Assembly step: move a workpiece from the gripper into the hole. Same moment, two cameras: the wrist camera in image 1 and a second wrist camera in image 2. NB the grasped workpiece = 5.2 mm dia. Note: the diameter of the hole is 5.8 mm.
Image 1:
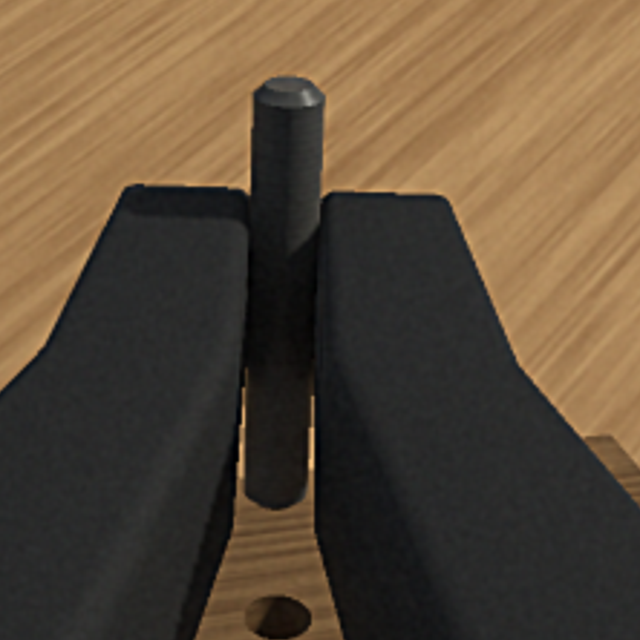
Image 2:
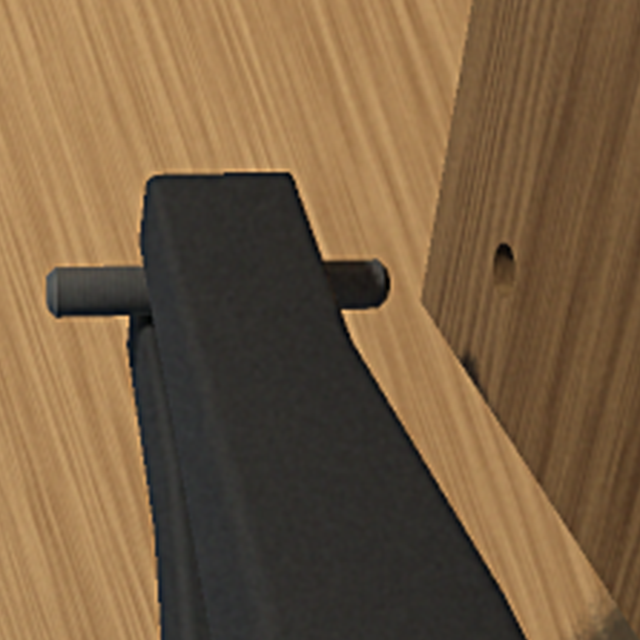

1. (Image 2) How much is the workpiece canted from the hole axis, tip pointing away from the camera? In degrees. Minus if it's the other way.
0

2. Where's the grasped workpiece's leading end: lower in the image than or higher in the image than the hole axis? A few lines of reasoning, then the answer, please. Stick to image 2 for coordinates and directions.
Tip at (384, 283), hole at (503, 270)
Gap along the axis ≈ 12.6 mm
Pushed straight in, it lands at (505, 280)
Its miss has a component of 10.4 px toward the bottom of the picture
Scale that way ≈ 9.69 px/mm
Offset = 10.4 / 9.69 = 1.1 mm
Final answer: Lower

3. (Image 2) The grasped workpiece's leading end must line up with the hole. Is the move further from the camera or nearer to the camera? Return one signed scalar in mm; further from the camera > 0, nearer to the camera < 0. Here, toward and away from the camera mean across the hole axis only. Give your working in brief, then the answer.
Image 2: tip at (384, 283), hole at (503, 270)
Image 1: tip at (274, 497), hole at (277, 617)
Let g be the gap along the axis, d the offset away from image 2's camera, and s the offset downward in image 2
s ≈ 1.1 mm
In image 2 it looks 11.6 mm out along the axis: 0.93 g + 0.38 d = 11.6
In image 1 it looks -0.5 mm across the axis (right is positive): -0.7 d - 0.72 s = -0.5
Solving: g = 12.6 mm, d = -0.4 mm
Final answer: 0.4
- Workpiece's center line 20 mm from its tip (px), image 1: (282, 272)
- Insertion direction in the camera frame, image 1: [-0.02, 0.92, 0.39]
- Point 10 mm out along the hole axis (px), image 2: (408, 272)
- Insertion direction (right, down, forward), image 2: [1.00, -0.03, 0.05]
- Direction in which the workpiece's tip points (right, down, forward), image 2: [1.00, -0.03, 0.05]
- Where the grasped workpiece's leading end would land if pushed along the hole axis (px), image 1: (270, 624)
